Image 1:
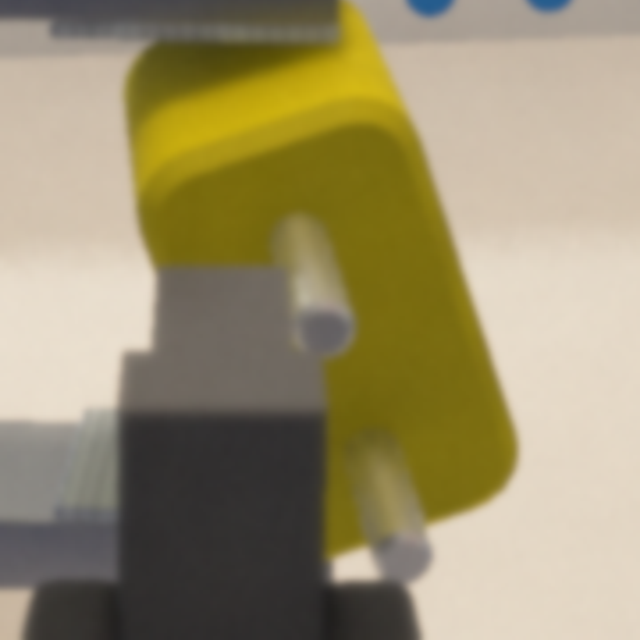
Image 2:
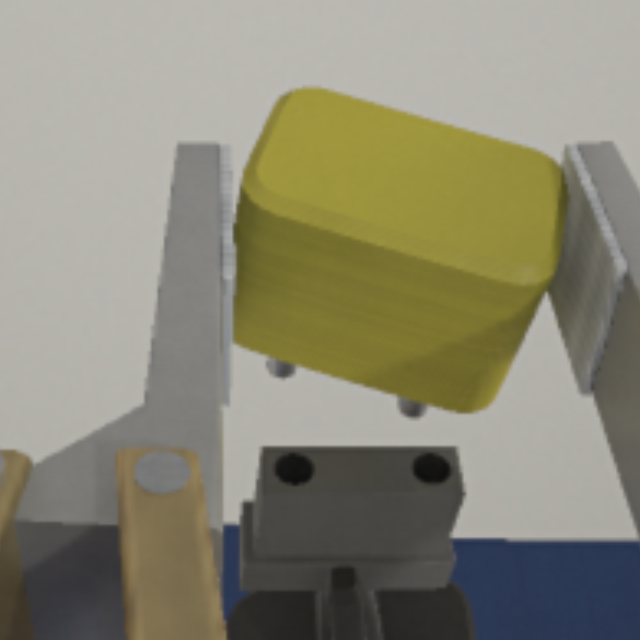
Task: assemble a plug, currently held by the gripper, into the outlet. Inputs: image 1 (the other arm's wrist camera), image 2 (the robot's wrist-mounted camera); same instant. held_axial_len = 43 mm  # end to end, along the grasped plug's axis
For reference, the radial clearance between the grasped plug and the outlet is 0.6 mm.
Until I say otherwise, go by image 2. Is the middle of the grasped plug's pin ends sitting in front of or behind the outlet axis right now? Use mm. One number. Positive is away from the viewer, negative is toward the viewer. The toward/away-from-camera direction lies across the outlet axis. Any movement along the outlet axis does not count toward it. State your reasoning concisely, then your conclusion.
Image 2: tip at (346, 388), outlet at (363, 469)
Image 1: tip at (365, 449), outlet at (221, 457)
Let g be the gap along the axis, d the offset away from image 2's camera, and s the offset to the right in image 2
s ≈ -4.7 mm
In image 2 it looks 10.7 mm out along the axis: 0.6 g + 0.8 d + 0.02 s = 10.7
In image 1 it looks 10.0 mm across the axis (right is positive): 0.97 d - 0.25 s = 10.0
Solving: g = 5.9 mm, d = 9.1 mm
Final answer: 9.1

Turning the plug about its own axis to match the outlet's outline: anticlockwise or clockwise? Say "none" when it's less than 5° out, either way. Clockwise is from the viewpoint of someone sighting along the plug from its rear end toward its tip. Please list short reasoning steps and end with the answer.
Across its tip, its midline runs from (266, 363) to (425, 411)
Matched to the outlet, that would run from (263, 384) to (427, 391)
So it's rolled about 18° clockwise
Final answer: anticlockwise

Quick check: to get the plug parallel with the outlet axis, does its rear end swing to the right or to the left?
left

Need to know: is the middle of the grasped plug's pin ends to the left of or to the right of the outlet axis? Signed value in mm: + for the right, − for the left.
-4.7

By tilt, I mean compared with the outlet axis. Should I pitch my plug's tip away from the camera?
No.

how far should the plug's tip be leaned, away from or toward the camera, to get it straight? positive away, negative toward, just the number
-4°

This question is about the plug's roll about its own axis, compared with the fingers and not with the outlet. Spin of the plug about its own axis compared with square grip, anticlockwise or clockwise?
clockwise

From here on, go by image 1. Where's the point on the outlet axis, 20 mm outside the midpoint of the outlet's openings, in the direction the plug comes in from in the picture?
(221, 331)

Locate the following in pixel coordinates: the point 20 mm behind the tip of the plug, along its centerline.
(326, 316)

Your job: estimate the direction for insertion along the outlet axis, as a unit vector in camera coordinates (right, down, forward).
[0.00, 0.17, -0.99]

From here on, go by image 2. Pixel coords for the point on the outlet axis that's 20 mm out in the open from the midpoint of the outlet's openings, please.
(385, 377)

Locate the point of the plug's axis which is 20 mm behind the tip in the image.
(374, 300)

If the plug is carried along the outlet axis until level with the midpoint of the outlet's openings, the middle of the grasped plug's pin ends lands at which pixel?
(340, 413)

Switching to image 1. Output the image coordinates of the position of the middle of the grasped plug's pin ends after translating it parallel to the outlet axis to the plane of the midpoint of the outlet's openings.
(370, 490)
